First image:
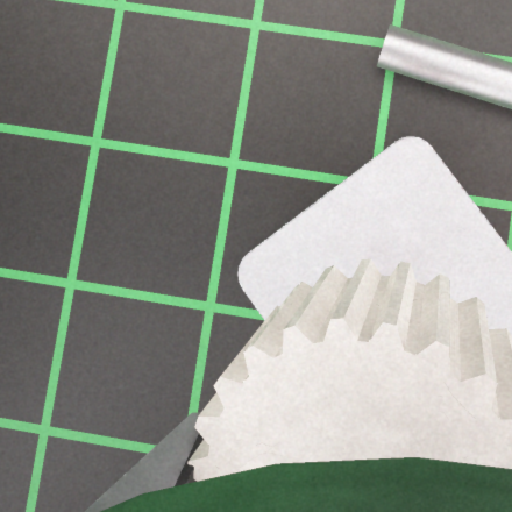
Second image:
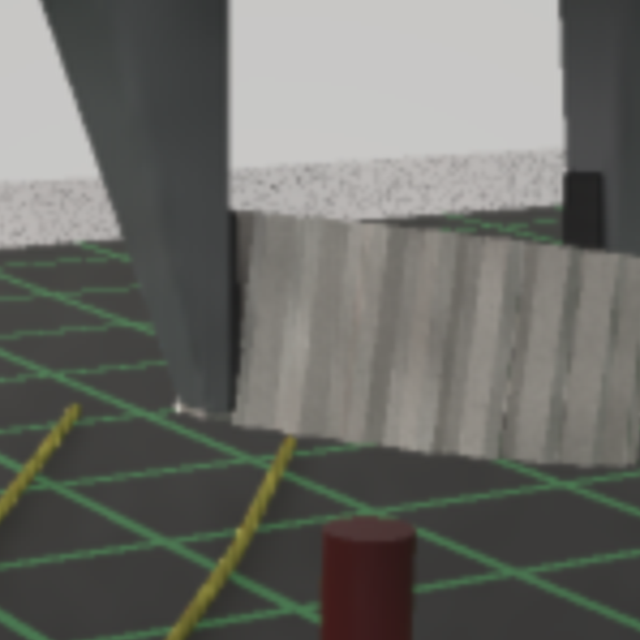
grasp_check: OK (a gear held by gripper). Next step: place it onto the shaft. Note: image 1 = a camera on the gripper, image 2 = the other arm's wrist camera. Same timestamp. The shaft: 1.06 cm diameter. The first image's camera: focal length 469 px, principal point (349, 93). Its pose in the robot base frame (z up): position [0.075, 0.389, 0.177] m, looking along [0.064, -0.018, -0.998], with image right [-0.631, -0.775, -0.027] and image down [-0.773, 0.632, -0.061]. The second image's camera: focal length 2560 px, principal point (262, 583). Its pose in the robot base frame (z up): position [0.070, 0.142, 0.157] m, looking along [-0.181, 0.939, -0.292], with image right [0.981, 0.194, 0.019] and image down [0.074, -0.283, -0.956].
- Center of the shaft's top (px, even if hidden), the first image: (400, 380)
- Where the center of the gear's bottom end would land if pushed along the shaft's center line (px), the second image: (401, 527)
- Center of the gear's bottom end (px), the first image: (386, 403)
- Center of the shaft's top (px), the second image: (369, 528)
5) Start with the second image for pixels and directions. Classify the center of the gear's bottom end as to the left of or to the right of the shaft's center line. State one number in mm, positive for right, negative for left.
+3.6
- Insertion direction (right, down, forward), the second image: [-0.02, 0.96, 0.29]
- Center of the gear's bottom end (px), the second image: (404, 435)
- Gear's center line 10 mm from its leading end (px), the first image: (377, 444)
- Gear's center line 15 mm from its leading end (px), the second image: (421, 300)
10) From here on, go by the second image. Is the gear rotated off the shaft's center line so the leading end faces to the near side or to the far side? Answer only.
Near side
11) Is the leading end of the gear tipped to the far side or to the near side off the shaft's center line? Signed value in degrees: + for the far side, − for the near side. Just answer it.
-10.2
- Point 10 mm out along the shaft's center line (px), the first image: (404, 410)
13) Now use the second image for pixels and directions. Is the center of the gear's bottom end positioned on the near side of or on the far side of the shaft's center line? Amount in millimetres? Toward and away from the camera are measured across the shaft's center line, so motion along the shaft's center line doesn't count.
1.1 mm to the far side
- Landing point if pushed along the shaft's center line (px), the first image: (383, 371)
